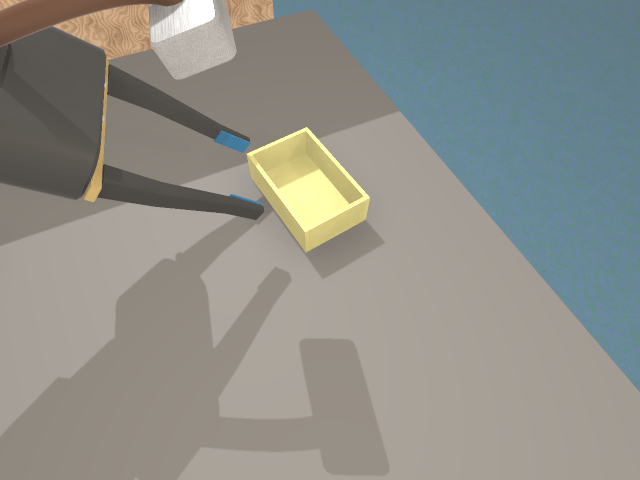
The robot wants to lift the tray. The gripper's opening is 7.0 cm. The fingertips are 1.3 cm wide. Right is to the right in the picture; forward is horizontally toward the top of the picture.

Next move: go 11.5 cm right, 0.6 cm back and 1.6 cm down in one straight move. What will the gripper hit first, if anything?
The tray
